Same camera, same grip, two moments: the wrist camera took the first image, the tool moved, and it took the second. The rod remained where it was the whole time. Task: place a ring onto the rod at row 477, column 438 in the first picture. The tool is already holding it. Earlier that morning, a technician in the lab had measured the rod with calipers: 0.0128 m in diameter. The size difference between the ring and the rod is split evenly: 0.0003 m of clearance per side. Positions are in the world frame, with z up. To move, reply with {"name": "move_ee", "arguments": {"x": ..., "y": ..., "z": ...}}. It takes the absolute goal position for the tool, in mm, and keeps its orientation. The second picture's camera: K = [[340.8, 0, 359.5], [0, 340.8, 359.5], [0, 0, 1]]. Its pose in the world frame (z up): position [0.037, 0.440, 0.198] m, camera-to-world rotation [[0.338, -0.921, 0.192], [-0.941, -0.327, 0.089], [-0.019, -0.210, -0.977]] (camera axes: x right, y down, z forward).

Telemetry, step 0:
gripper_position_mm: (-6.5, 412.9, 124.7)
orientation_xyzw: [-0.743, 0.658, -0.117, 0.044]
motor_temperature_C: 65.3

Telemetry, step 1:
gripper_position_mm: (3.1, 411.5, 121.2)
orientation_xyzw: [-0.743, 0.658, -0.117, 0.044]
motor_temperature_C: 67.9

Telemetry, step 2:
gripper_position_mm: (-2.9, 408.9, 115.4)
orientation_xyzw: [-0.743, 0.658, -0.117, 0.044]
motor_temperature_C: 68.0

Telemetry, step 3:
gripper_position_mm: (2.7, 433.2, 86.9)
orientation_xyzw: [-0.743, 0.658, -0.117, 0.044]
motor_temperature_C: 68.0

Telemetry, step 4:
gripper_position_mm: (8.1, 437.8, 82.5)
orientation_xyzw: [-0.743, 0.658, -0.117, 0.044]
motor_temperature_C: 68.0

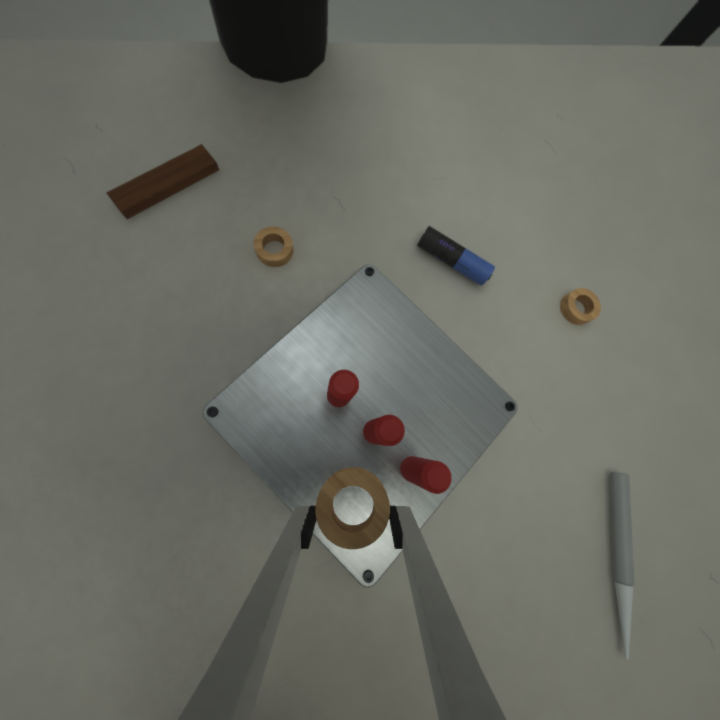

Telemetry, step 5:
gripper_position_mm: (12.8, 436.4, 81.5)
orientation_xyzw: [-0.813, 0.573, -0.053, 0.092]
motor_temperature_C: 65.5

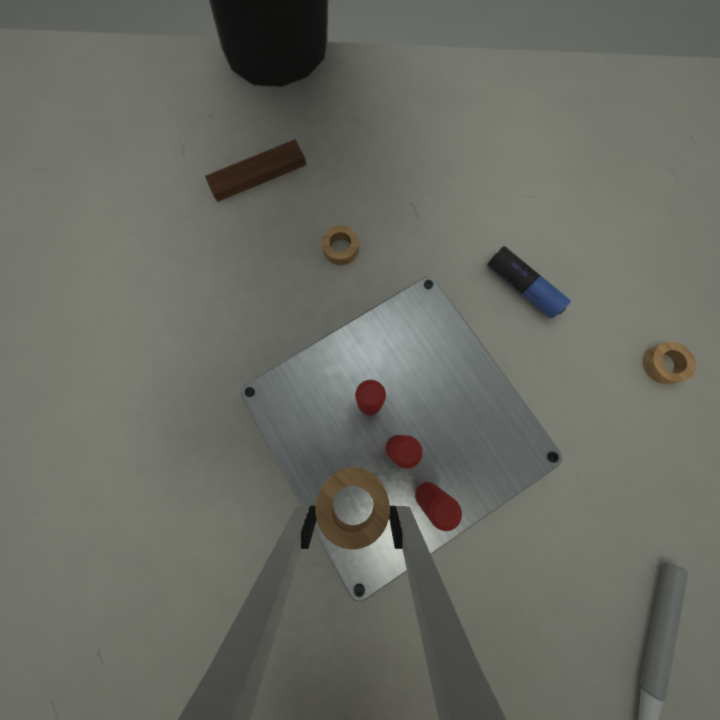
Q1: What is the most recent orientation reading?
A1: [-0.813, 0.573, -0.053, 0.092]
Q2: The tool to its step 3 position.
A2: {"name": "move_ee", "arguments": {"x": 2.7, "y": 433.2, "z": 86.9}}
